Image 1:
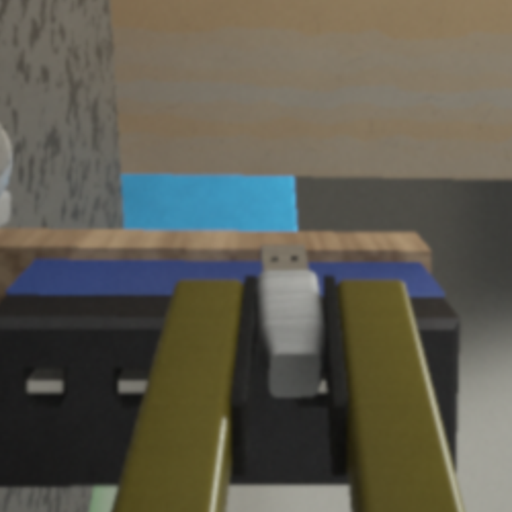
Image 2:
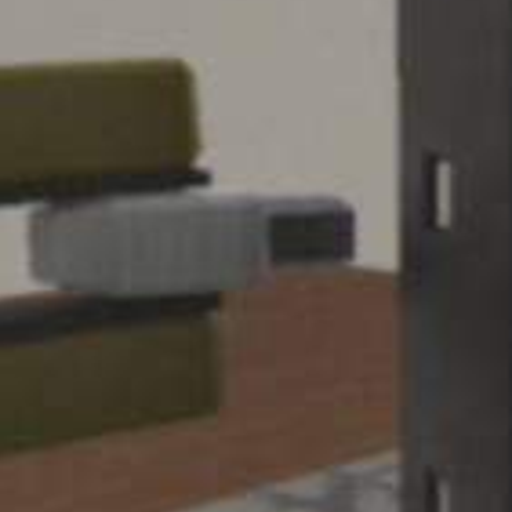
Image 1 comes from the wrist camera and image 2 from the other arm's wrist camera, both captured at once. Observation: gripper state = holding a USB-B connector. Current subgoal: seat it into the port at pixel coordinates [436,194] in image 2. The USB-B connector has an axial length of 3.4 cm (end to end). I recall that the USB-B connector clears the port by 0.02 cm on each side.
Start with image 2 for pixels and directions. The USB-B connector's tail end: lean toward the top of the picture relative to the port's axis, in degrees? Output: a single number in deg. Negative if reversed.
-1
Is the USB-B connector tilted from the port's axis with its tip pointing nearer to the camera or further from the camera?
further
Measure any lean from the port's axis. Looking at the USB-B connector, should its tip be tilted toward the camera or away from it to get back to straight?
toward
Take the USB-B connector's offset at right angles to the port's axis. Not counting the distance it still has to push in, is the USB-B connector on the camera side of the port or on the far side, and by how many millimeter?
On the far side, 25.1 mm.
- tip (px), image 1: (282, 261)
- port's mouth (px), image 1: (313, 388)
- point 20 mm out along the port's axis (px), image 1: (323, 437)
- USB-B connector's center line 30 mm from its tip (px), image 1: (293, 358)
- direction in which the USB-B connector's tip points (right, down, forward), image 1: [-0.06, -0.25, 0.97]
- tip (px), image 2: (339, 231)
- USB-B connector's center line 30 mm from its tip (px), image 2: (84, 246)
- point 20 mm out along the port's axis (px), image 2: (241, 200)
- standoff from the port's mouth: 1.9 mm
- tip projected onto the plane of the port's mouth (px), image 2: (356, 231)
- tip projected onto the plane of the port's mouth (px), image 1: (282, 259)
